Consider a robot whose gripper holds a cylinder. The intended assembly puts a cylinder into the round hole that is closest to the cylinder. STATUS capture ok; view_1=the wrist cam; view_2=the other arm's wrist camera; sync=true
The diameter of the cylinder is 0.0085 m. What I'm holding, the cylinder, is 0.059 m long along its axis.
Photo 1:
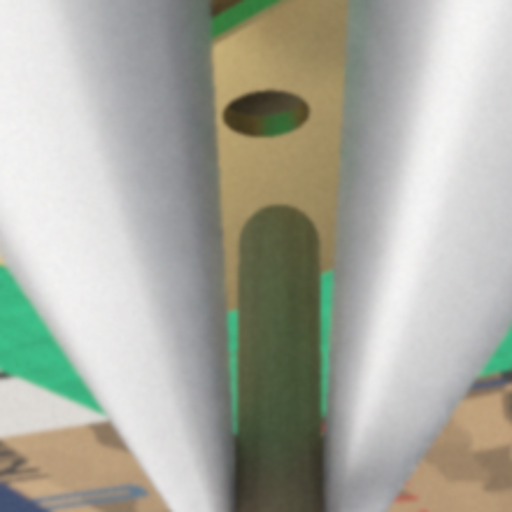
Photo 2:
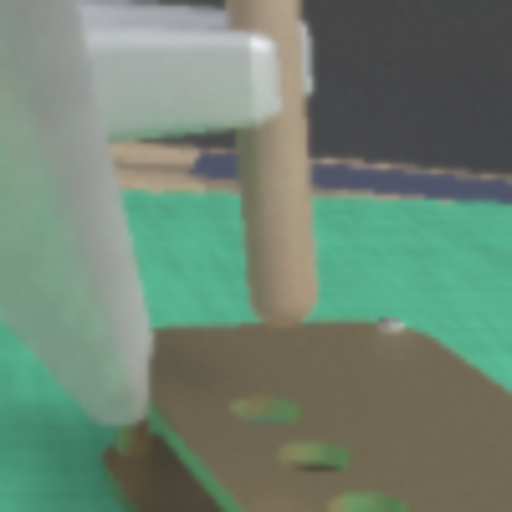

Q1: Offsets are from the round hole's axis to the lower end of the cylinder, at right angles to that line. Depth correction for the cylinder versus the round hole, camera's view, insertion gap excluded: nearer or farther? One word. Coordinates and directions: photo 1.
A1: nearer
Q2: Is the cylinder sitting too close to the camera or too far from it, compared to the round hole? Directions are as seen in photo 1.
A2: Too far
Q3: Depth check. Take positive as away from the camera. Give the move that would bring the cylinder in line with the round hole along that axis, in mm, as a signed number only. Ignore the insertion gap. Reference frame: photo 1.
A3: -1.1
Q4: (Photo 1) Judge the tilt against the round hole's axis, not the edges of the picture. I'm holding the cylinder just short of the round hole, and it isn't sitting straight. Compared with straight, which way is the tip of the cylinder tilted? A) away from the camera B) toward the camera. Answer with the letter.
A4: A
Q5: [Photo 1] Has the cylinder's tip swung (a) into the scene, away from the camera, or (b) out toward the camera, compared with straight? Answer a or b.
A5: a
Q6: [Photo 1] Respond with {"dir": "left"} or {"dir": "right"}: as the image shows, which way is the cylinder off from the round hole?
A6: {"dir": "right"}
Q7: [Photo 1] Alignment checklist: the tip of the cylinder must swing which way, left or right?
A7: left
